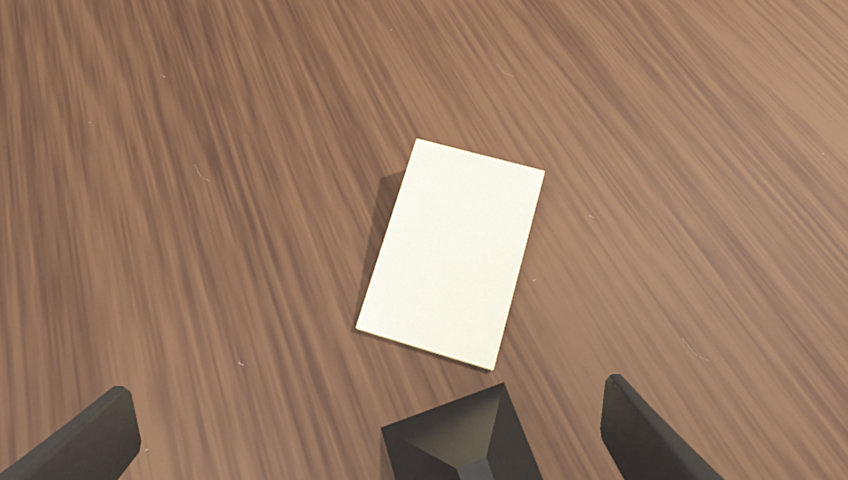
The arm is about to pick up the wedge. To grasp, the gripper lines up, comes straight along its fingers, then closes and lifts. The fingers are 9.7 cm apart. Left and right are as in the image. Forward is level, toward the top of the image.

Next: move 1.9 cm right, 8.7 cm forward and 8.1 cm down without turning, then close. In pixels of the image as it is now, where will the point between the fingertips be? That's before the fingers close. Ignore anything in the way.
[441, 218]

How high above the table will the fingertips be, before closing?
1.2 cm

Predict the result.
It's held firmly, and lifts cleanly.
